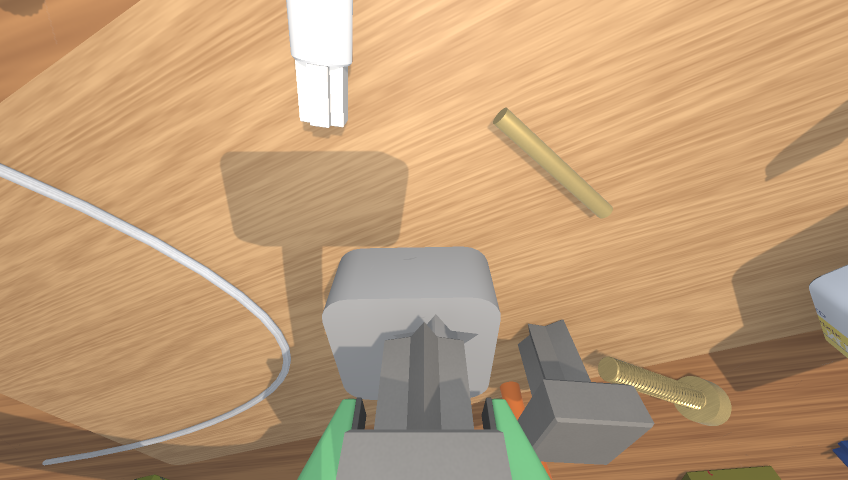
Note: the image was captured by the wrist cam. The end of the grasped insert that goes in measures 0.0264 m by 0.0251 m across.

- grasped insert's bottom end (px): (424, 346)
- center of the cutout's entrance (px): (435, 343)
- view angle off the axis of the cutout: 54 deg
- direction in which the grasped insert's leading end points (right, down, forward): [0.00, -0.59, 0.81]
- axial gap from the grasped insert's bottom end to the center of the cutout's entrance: 5 mm
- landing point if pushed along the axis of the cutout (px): (424, 333)
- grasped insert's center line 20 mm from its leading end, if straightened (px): (424, 405)
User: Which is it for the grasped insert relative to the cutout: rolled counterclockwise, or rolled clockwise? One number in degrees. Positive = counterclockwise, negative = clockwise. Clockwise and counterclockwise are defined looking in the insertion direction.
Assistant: -1
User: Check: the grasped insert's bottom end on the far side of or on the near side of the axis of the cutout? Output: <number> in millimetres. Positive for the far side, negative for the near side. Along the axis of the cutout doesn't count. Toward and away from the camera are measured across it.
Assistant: -5
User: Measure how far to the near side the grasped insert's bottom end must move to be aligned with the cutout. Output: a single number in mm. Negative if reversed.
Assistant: -5
